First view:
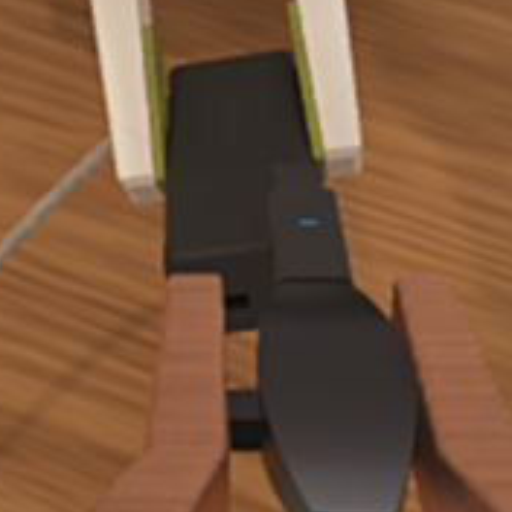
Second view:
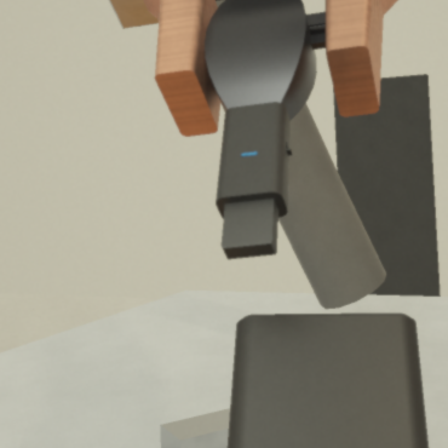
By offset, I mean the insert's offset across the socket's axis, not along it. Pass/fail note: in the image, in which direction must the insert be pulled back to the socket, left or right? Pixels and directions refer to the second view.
Right
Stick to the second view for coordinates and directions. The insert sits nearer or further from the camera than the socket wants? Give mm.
Nearer, 22.1 mm.
